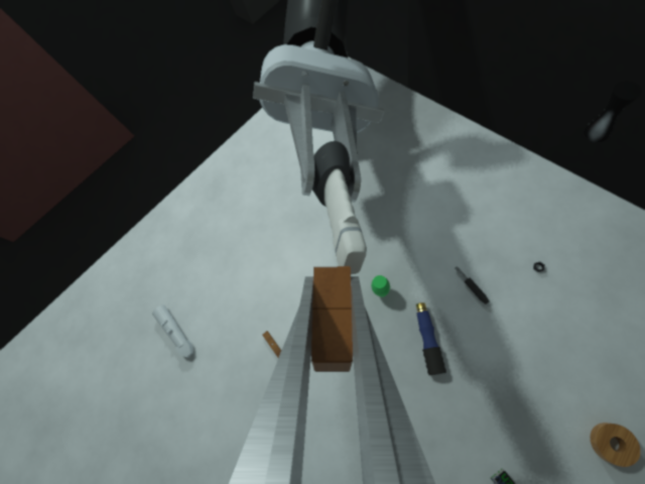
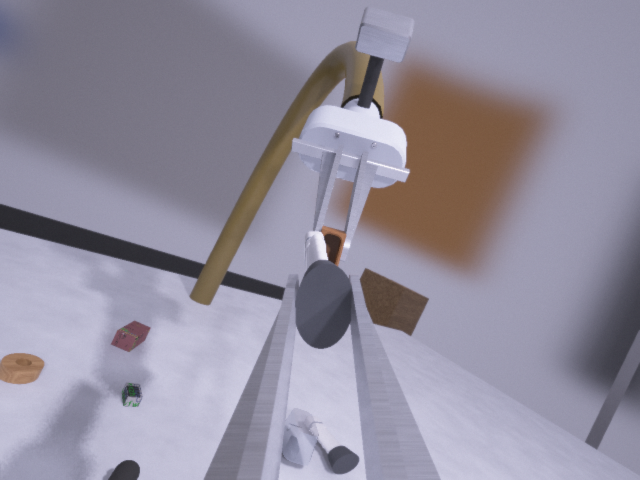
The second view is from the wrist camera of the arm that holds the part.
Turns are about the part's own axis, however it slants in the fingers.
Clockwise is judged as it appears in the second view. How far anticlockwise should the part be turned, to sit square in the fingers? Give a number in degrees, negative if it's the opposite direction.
4
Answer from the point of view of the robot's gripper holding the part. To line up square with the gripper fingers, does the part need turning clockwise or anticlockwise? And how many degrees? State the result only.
Anticlockwise, 4°
